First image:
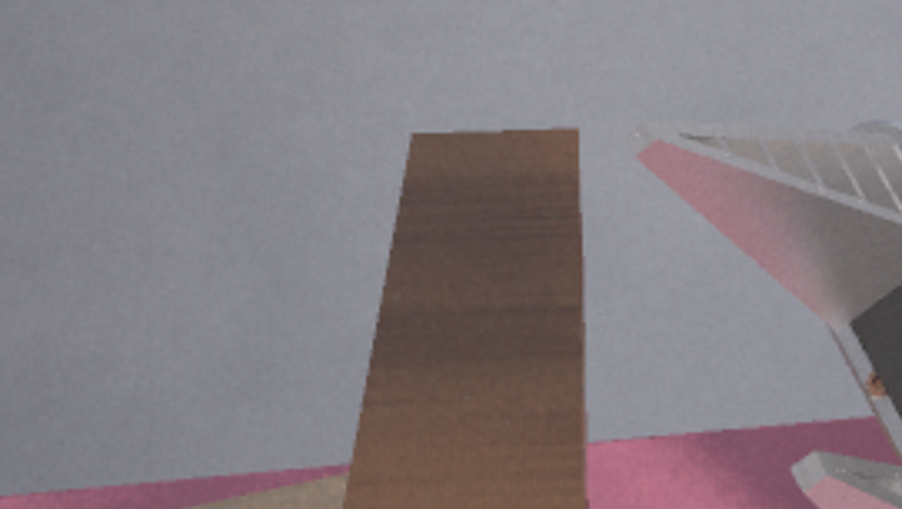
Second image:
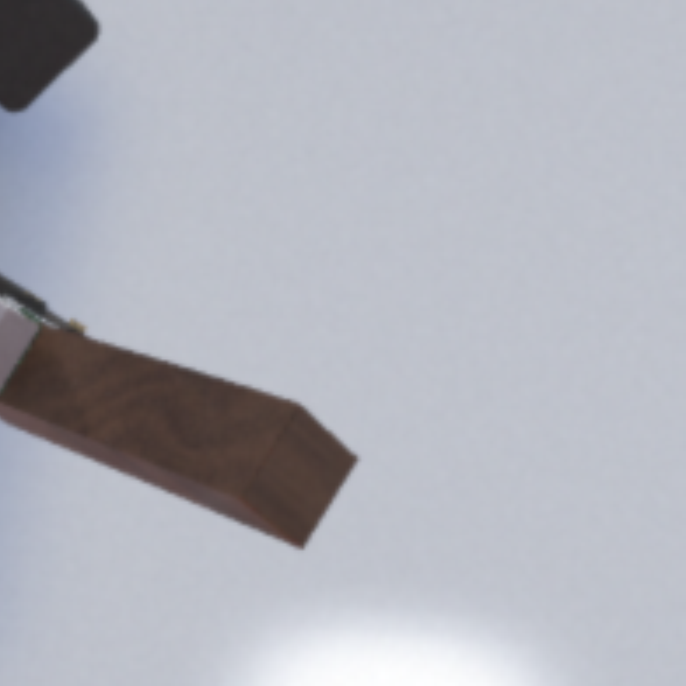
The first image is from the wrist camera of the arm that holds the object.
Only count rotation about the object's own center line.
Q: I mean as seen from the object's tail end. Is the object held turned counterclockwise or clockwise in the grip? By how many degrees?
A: counterclockwise, 6°
